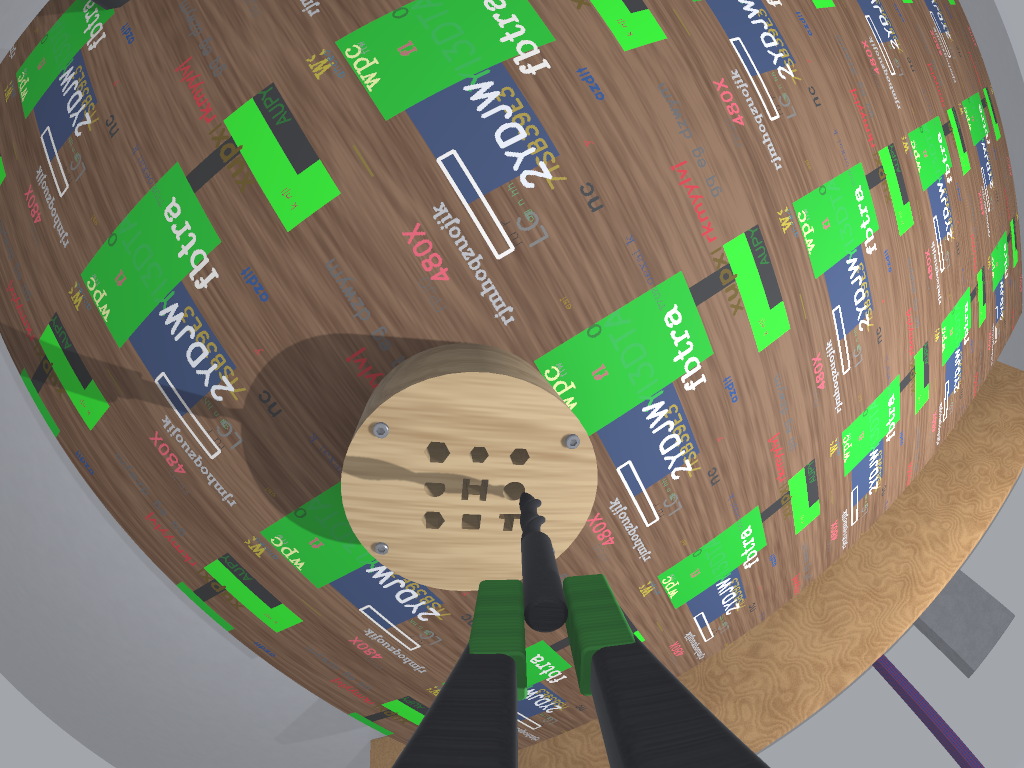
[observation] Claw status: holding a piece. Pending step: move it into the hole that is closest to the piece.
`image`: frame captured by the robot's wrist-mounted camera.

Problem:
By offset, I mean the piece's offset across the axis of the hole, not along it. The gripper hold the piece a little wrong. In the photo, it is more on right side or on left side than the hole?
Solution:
Right side

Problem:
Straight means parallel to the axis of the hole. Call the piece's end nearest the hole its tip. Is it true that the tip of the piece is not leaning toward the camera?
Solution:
Yes

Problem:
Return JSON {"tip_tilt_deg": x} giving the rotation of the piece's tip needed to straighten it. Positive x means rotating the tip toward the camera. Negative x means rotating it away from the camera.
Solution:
{"tip_tilt_deg": 21}

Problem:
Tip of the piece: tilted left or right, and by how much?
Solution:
Right by 4°

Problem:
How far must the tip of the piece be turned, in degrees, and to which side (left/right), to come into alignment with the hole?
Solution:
4 degrees, left

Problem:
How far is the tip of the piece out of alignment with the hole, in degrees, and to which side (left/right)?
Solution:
4 degrees, right
